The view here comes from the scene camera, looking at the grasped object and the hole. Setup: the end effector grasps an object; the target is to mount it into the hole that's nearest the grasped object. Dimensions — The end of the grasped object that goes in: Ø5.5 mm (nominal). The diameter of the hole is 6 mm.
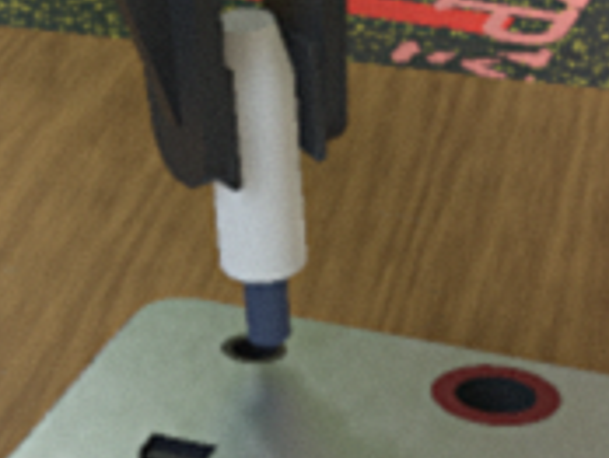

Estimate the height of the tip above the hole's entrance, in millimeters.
3 mm
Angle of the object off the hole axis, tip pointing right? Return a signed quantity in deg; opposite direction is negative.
6
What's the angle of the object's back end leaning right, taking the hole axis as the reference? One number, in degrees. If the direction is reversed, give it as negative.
-6
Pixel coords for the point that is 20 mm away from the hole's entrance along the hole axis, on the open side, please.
(260, 200)
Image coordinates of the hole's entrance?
(254, 349)
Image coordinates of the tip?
(269, 339)
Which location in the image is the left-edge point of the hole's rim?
(230, 347)
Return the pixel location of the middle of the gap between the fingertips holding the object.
(253, 158)
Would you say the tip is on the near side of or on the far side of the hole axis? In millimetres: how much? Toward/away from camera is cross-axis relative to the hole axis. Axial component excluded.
Near side, 3 mm
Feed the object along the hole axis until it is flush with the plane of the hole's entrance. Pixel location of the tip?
(268, 360)
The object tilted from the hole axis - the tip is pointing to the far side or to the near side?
Far side
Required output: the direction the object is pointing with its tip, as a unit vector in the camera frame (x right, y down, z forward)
[0.07, 0.91, 0.41]
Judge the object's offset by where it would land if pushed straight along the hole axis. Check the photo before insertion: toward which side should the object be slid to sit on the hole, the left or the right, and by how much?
The left, 2 mm
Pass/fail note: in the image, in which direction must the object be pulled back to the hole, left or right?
Left
